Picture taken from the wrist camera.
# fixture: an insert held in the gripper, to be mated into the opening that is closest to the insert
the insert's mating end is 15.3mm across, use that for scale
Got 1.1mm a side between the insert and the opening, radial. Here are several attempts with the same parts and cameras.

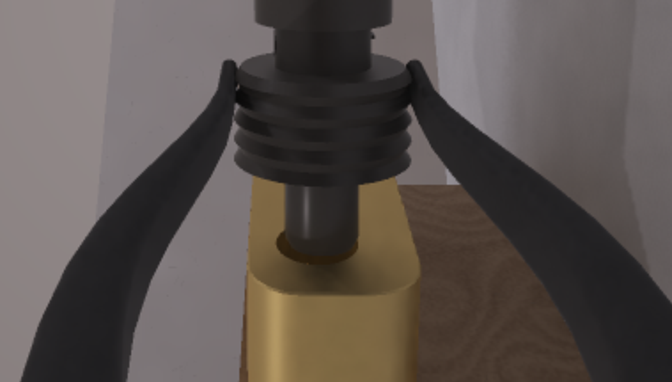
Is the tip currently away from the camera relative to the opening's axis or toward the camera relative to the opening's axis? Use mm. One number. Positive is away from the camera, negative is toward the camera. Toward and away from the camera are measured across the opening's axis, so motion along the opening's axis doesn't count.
-2.9
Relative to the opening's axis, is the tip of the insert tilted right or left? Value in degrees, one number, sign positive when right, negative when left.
0
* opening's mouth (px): [317, 242]

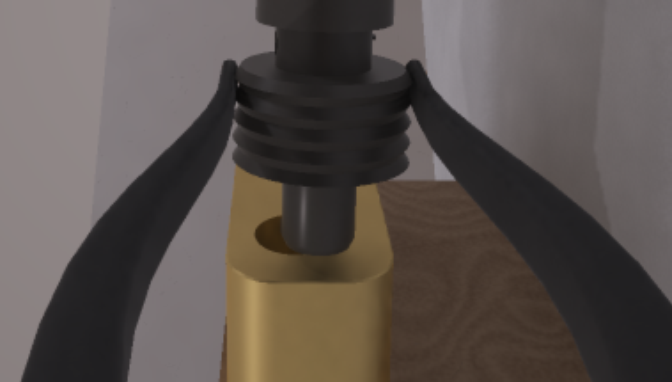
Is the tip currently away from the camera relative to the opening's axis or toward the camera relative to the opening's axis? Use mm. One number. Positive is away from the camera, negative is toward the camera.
-8.7
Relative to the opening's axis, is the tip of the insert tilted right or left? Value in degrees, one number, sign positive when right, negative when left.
-1
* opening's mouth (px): [294, 233]

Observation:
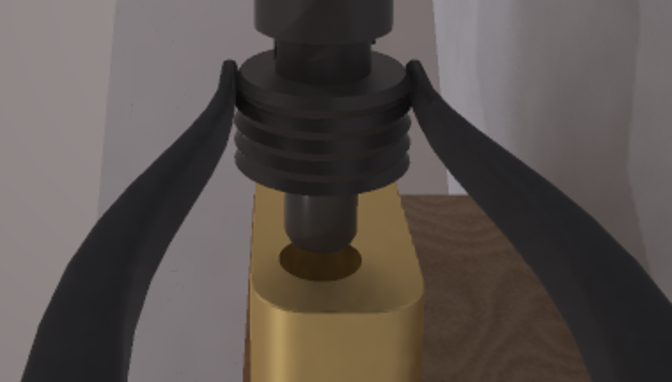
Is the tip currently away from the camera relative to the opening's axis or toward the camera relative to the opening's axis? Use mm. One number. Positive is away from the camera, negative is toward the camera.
2.0
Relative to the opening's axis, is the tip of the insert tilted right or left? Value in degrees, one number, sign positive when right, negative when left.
0
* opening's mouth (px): [320, 258]

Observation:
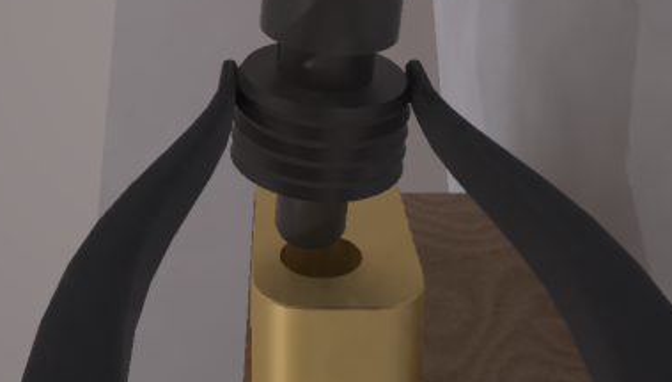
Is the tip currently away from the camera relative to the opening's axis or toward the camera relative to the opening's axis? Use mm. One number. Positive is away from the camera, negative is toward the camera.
3.9
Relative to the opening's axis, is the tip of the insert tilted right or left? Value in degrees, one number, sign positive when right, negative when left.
-5
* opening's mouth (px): [320, 255]
